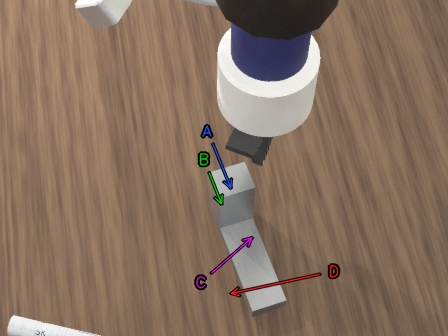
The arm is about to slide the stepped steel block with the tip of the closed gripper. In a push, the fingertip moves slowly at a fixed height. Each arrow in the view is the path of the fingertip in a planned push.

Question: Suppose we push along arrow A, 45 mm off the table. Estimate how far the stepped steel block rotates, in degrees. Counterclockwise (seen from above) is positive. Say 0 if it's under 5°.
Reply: 0

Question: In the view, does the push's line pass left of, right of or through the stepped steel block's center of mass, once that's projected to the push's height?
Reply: Through it

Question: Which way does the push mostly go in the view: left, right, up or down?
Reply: down

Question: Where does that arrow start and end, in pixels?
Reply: From [212, 144] to [230, 187]
